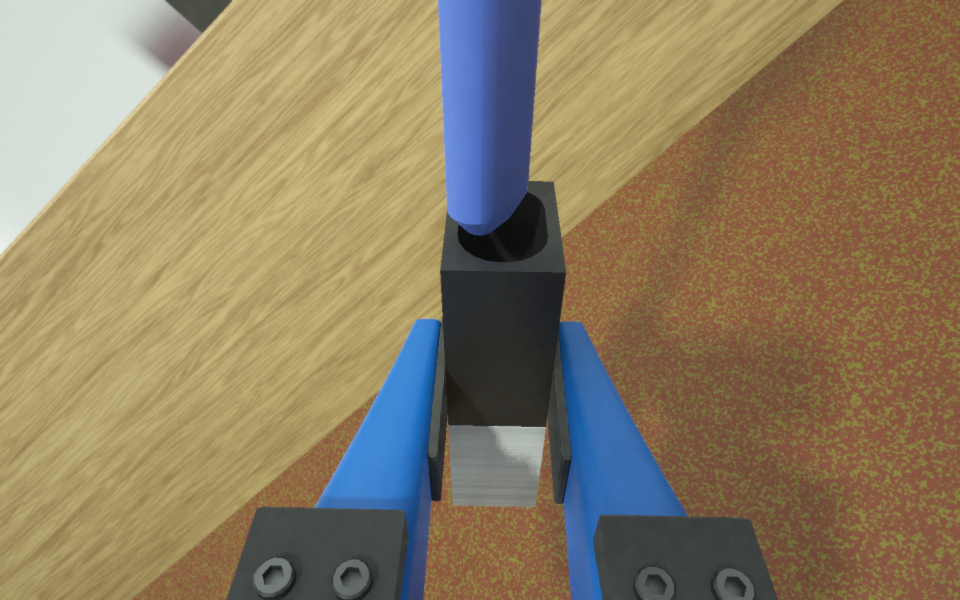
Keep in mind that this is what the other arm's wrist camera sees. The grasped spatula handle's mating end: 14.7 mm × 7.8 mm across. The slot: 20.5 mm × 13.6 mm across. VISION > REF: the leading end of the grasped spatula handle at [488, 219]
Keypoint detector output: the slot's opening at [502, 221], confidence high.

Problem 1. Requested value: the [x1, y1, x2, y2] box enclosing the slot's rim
[457, 187, 547, 262]

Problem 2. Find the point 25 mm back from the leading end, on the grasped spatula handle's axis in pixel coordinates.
[490, 57]

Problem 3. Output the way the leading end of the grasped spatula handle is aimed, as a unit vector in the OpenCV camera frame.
[0.00, 0.71, 0.70]

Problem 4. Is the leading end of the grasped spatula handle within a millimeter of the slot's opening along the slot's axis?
yes

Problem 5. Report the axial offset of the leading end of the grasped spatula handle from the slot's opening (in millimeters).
0.3 mm

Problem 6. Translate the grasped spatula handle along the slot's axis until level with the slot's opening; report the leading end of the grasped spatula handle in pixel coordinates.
[488, 221]

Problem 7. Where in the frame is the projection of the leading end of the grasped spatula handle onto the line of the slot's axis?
[502, 219]

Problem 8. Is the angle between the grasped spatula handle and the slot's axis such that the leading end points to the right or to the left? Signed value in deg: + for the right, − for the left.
0

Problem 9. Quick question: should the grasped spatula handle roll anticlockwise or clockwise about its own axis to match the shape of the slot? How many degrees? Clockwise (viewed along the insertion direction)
anticlockwise, 37°

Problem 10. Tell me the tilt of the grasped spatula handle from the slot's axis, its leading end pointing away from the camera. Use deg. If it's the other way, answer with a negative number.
3

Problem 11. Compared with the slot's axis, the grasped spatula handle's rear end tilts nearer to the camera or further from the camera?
nearer

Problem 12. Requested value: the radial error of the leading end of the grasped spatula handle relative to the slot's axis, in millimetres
2.3 mm
